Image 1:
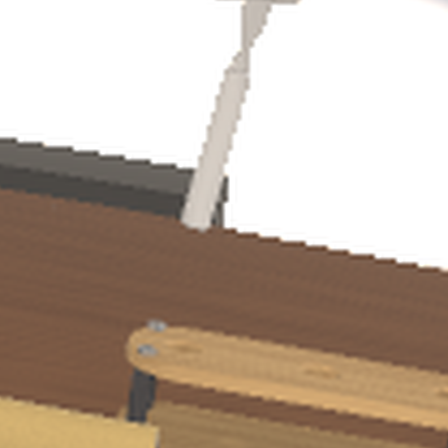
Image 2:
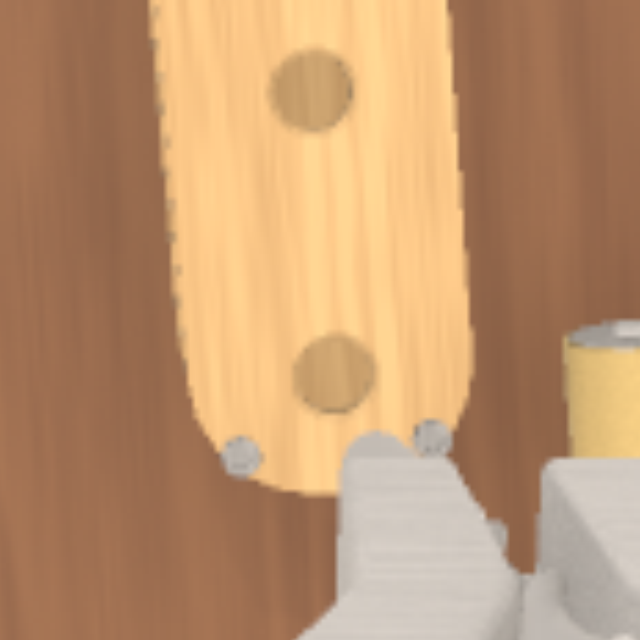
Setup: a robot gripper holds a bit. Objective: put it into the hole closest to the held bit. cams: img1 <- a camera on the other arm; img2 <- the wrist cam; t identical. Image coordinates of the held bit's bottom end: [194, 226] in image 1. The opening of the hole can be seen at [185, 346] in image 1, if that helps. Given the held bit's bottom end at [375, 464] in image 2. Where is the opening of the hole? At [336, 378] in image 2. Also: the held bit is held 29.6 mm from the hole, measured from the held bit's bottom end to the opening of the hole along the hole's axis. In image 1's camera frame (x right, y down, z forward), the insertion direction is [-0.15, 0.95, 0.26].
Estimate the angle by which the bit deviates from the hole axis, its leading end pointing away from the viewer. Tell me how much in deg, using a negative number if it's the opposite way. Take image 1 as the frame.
0.4
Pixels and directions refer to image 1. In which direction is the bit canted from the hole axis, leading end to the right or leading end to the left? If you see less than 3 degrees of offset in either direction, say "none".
left
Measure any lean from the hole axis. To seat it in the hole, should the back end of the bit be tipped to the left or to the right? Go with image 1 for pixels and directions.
left
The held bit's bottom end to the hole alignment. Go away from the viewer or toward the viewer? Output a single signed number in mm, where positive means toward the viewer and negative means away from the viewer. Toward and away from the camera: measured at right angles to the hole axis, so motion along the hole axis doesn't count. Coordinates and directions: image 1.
0.2
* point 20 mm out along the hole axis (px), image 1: [198, 267]
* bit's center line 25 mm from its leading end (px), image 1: [223, 124]
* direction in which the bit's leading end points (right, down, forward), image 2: [0.00, 0.01, 1.00]
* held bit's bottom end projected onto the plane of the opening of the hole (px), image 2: [336, 400]
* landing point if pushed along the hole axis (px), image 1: [174, 344]
